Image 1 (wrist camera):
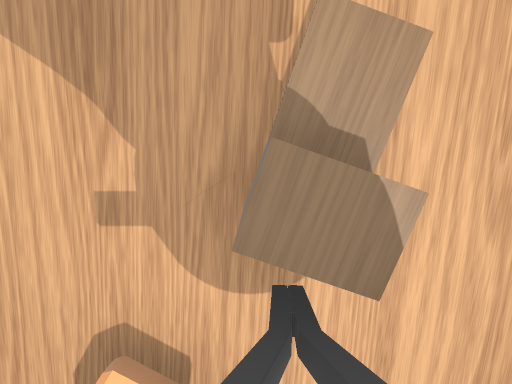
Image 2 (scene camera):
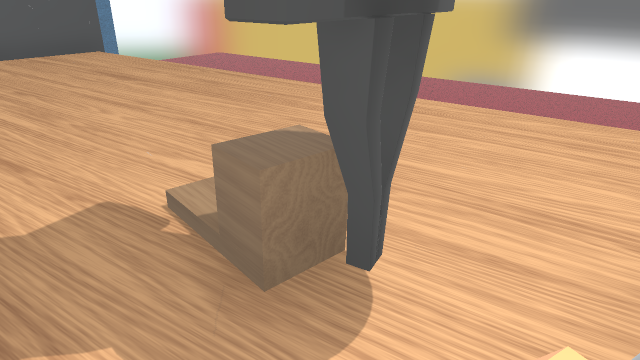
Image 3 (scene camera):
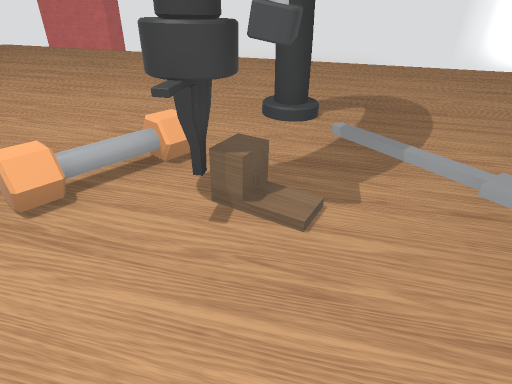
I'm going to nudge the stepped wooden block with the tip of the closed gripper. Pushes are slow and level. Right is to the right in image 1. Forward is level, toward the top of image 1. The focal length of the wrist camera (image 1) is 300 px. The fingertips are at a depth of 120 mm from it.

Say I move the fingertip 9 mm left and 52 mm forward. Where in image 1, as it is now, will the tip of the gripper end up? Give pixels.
(265, 164)

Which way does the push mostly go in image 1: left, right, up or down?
up

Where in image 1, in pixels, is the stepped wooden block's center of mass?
(321, 172)

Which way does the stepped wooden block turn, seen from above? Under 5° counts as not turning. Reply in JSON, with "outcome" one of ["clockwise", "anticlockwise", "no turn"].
{"outcome": "clockwise"}

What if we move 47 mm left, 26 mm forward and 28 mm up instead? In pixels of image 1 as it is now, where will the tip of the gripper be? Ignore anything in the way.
(137, 261)

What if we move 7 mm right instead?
(305, 296)

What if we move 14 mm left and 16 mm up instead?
(249, 318)
